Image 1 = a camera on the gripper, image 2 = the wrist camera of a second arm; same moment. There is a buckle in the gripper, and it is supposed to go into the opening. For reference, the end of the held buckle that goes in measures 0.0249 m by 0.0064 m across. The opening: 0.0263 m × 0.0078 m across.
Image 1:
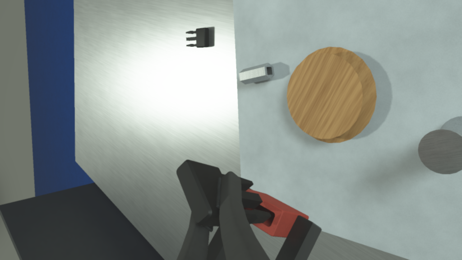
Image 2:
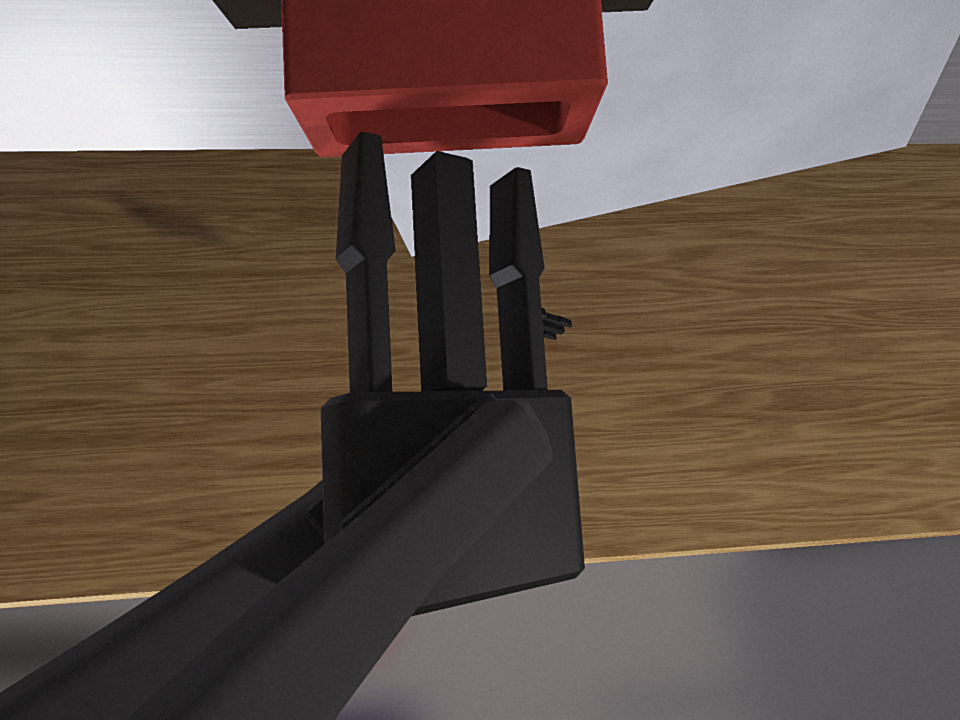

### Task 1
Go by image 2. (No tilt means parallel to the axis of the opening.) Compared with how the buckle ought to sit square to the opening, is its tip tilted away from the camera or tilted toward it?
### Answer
Away from the camera

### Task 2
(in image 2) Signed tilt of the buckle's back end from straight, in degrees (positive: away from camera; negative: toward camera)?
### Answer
-2°

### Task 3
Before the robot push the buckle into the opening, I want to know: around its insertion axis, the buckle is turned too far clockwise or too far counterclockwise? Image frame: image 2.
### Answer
Too far clockwise

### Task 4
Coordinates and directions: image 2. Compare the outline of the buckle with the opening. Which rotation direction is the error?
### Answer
Clockwise

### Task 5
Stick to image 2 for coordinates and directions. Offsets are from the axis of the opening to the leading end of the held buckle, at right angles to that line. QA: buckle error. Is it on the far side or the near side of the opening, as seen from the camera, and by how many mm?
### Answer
Far side, 4.9 mm

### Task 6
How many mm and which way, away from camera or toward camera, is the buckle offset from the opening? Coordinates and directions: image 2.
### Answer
4.9 mm away from the camera.

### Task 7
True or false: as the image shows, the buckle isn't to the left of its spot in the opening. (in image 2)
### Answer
False

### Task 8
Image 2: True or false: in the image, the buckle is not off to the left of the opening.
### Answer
False
